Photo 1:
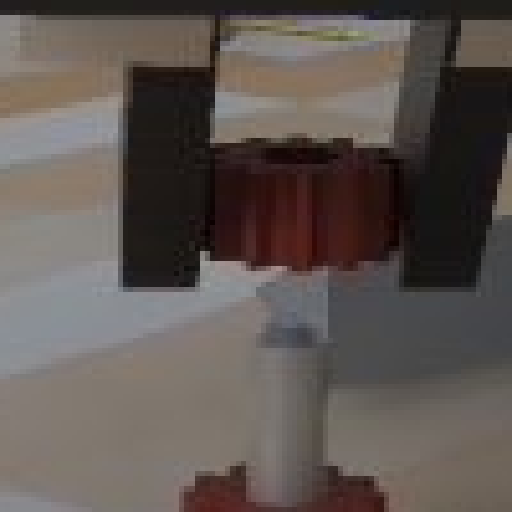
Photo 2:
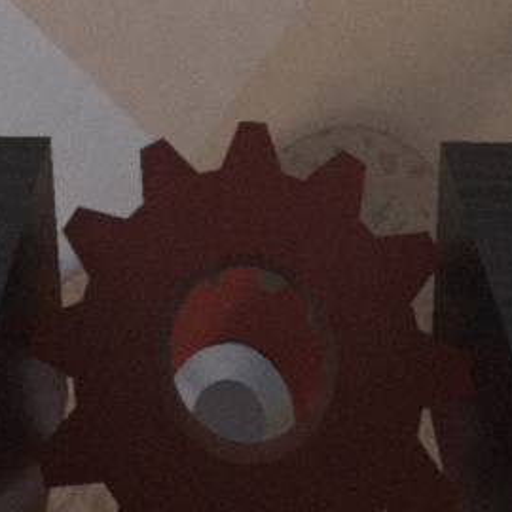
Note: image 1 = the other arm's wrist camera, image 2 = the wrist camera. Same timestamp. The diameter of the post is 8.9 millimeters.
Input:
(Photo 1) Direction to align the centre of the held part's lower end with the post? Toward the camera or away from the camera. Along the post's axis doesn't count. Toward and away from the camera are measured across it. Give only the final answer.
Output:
toward
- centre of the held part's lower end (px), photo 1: (298, 248)
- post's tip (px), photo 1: (288, 321)
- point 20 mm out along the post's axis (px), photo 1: (293, 144)
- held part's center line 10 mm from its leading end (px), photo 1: (300, 161)
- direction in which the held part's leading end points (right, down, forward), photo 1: [-0.03, 1.00, 0.08]
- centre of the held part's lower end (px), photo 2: (245, 351)
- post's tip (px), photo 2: (228, 423)
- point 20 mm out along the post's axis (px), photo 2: (221, 456)
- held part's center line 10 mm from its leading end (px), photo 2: (245, 353)
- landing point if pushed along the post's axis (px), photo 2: (245, 349)
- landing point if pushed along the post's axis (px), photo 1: (296, 311)

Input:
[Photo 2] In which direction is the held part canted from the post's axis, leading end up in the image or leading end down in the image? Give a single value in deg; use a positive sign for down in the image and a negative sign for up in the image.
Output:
0

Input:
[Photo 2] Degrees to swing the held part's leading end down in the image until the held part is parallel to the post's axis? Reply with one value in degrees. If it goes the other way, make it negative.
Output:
0
